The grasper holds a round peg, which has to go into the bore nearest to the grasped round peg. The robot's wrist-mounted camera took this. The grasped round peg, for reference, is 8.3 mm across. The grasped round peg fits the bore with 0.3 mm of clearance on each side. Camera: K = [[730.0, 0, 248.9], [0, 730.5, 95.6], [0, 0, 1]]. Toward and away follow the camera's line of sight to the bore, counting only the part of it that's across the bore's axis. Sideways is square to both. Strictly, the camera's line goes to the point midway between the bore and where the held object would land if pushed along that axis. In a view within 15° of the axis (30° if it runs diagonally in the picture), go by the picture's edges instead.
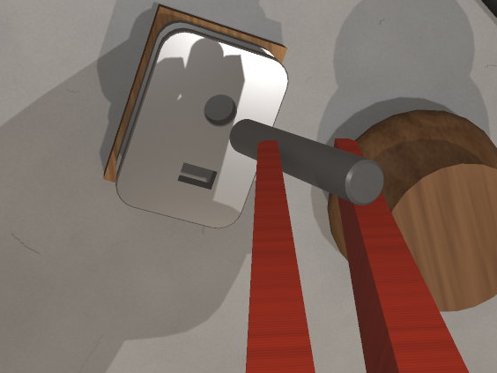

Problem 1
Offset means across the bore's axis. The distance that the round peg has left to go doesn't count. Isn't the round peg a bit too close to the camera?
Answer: Yes
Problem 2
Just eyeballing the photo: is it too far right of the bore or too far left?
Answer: It's too far right.
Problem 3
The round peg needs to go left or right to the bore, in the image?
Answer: Left
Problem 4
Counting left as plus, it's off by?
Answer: -2.5 mm
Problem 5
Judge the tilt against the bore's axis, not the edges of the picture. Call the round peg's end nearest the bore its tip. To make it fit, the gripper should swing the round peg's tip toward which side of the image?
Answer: Right
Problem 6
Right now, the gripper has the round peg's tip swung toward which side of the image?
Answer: Left
